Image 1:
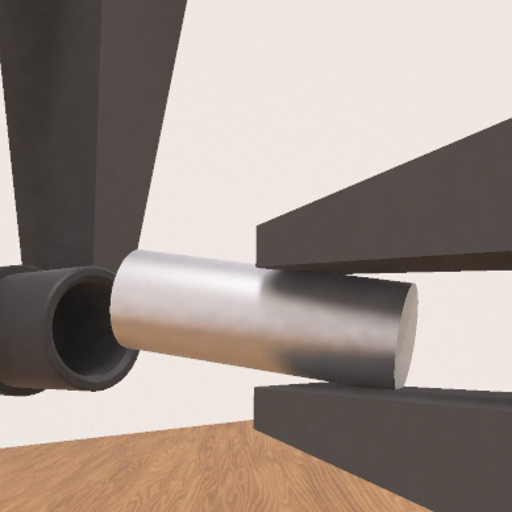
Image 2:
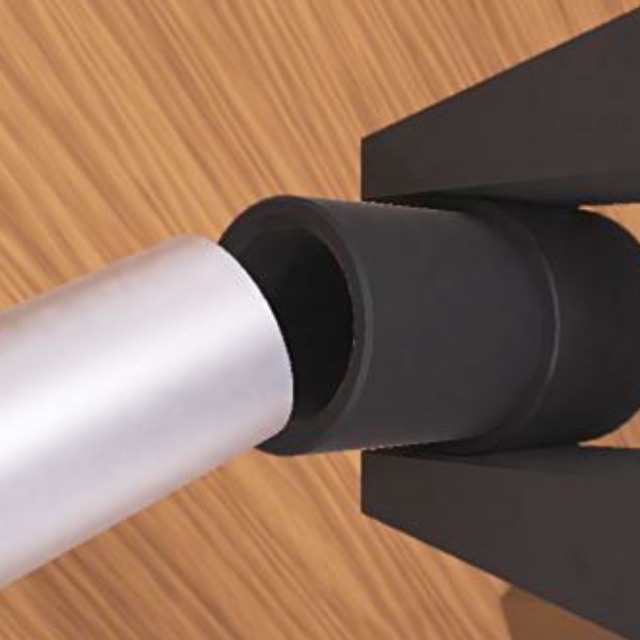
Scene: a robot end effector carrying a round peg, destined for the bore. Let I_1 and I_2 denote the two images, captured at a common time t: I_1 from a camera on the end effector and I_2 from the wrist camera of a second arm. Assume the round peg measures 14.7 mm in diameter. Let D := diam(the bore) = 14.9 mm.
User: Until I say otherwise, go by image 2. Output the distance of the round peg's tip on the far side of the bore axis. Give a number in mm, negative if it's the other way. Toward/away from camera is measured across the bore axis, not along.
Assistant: -4
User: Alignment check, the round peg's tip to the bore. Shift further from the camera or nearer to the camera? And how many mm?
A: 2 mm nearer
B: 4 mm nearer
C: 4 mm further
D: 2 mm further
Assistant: C
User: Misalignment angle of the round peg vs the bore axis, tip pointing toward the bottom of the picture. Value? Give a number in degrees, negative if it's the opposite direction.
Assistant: -23
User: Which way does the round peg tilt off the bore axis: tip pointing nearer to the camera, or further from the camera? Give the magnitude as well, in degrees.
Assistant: 10° nearer
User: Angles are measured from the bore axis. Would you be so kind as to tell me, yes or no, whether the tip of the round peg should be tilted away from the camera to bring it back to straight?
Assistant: Yes
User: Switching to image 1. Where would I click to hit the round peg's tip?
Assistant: (135, 299)
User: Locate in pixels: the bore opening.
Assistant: (96, 328)
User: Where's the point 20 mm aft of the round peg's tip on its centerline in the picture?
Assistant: (262, 317)
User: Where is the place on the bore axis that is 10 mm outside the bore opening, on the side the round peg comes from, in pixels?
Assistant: (138, 327)
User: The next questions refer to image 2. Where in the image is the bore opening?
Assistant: (274, 325)
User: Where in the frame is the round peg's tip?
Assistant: (222, 337)
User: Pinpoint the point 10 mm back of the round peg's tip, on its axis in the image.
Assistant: (94, 400)
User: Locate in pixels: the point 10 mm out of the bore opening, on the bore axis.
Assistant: (165, 325)
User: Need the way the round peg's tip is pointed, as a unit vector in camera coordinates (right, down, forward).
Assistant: [0.75, -0.39, 0.54]
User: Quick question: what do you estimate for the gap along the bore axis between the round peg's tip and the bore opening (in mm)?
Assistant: 8
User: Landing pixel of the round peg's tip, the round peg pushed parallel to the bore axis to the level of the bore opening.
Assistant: (314, 336)
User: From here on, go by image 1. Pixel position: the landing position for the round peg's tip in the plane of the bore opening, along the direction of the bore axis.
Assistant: (100, 301)
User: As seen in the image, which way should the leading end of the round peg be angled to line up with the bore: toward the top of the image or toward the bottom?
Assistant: bottom
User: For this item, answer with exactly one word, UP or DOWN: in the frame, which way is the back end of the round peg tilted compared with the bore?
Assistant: DOWN
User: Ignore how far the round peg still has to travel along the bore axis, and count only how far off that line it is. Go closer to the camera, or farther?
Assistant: Closer.
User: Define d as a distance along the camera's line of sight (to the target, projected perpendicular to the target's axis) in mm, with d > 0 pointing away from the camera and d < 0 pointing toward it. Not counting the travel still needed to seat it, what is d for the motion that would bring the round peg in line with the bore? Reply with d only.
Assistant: -1
